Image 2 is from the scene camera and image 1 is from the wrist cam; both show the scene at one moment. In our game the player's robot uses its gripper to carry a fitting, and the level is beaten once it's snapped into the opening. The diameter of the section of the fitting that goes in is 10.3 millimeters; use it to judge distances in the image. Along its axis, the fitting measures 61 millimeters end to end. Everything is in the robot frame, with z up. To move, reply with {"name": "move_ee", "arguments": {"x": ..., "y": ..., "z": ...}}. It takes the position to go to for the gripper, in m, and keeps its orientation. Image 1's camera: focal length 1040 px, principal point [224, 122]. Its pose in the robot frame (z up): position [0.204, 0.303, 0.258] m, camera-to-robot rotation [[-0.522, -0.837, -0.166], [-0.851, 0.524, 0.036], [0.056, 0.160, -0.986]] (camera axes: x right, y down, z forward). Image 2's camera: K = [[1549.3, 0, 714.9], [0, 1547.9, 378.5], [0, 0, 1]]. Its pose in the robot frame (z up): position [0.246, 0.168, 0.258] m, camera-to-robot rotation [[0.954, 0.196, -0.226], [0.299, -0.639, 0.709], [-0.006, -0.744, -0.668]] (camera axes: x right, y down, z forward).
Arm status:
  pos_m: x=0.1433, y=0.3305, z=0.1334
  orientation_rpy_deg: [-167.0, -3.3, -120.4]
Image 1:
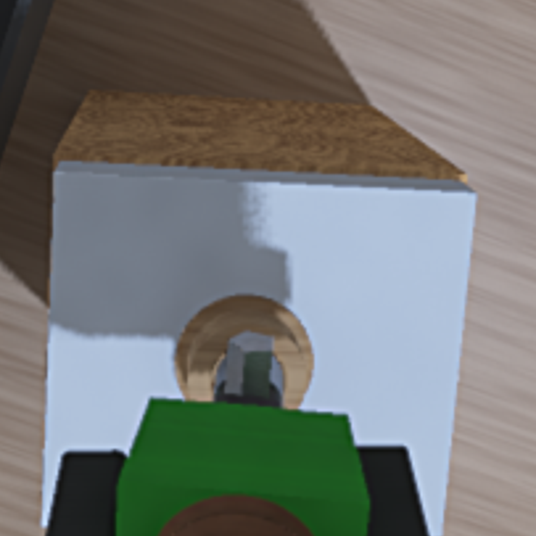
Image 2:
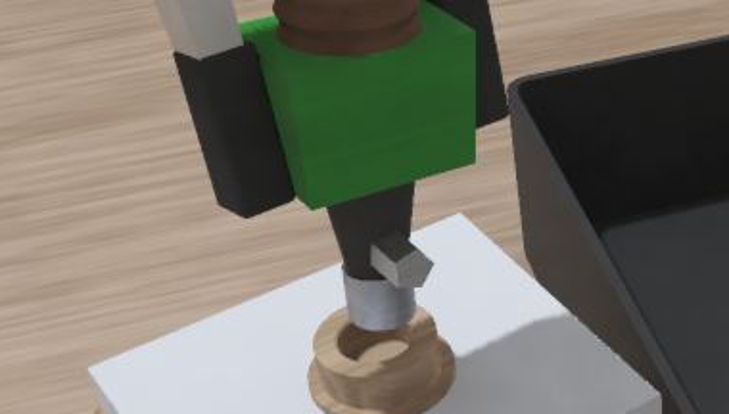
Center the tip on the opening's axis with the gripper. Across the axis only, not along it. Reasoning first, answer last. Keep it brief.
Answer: Now at x=0.1433, y=0.3305, z=0.1334
Move by x=-0.0032, y=0.0016, z=0.0000
x: 0.1433 - 0.0032 = 0.1401
y: 0.3305 + 0.0016 = 0.3321
z: 0.1334 + 0.0000 = 0.1334
=> {"name": "move_ee", "arguments": {"x": 0.1401, "y": 0.3321, "z": 0.1334}}
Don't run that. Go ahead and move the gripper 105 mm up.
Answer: {"name": "move_ee", "arguments": {"x": 0.1433, "y": 0.3305, "z": 0.2384}}
